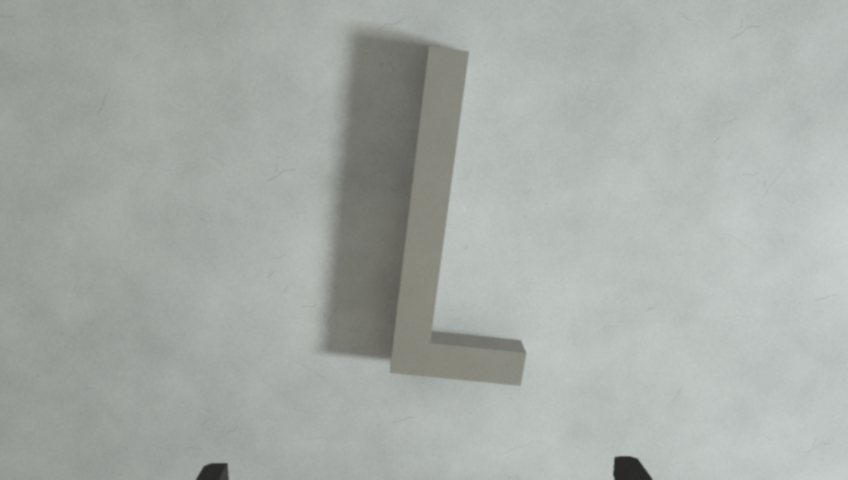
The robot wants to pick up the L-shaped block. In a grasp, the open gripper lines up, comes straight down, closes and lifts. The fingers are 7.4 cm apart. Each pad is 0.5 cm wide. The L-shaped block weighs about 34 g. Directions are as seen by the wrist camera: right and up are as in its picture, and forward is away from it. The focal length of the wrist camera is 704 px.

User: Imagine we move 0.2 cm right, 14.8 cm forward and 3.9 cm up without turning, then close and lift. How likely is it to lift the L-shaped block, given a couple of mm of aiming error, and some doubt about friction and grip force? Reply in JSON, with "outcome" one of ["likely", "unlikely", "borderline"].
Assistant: {"outcome": "borderline"}

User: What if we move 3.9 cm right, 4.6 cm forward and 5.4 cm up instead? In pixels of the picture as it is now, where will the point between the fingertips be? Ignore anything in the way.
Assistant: (574, 201)

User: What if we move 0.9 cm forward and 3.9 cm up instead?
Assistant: (422, 264)

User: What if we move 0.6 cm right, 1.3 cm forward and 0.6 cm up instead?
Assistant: (450, 421)

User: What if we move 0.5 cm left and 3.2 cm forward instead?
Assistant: (403, 424)

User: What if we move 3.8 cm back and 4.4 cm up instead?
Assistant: (422, 236)

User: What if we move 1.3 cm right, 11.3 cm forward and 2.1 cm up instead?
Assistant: (461, 303)

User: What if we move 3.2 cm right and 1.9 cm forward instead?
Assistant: (570, 440)
